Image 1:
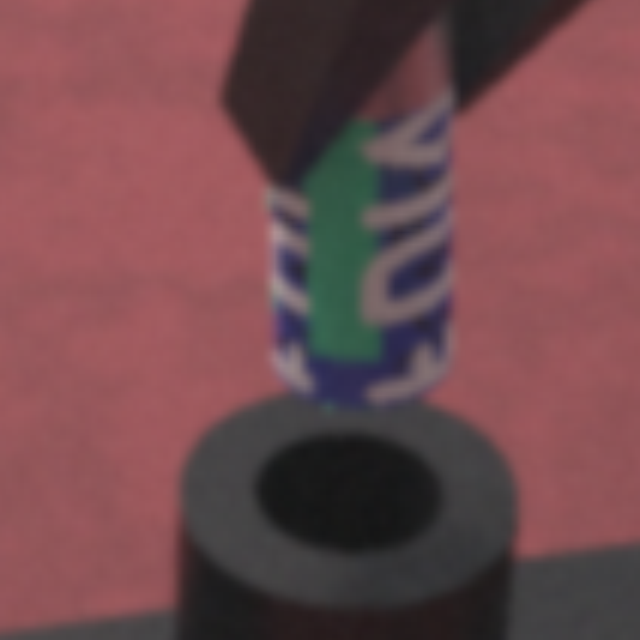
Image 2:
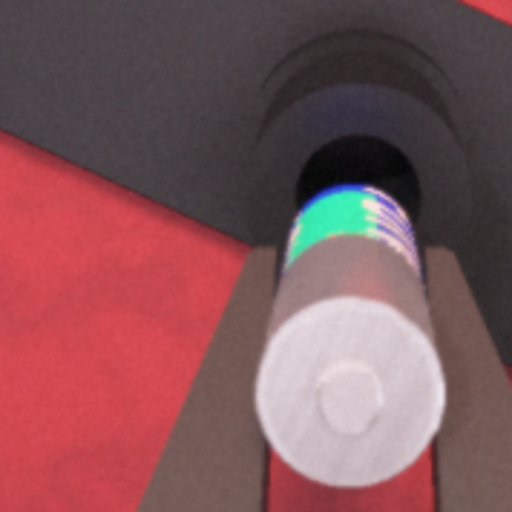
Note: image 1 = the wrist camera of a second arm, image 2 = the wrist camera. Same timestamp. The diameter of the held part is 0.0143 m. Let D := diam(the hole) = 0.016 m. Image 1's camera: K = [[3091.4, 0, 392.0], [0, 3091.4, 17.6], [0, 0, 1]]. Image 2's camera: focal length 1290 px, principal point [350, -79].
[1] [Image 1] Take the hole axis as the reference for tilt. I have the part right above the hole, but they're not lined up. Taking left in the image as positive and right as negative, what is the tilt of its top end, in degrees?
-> 3.8°
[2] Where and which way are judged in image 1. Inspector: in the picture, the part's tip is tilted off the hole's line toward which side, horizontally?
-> Right
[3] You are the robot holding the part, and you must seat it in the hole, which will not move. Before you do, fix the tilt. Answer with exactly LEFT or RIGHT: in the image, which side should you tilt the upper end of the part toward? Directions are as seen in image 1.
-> RIGHT
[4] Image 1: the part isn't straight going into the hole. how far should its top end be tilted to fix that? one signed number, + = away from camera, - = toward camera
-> -3.9°
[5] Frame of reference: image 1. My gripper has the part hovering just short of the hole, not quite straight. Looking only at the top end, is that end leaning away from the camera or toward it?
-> Away from the camera.
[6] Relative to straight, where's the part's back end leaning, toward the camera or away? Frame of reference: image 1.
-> It's leaning away from the camera.
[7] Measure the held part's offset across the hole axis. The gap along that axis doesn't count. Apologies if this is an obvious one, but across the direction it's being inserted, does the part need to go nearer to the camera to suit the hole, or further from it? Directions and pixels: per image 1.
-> further
